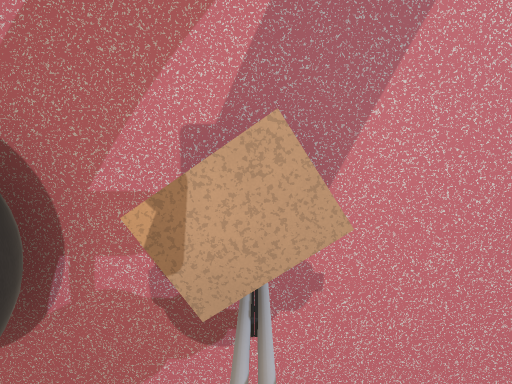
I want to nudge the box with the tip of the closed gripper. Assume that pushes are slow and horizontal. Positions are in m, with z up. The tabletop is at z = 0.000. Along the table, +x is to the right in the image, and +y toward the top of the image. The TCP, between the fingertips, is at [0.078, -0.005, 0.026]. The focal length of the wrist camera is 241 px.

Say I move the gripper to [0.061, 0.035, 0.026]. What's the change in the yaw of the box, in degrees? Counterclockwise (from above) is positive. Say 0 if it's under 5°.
-29

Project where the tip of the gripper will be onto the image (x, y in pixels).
[224, 217]

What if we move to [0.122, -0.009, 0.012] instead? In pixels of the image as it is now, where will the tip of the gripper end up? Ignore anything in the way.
[325, 278]
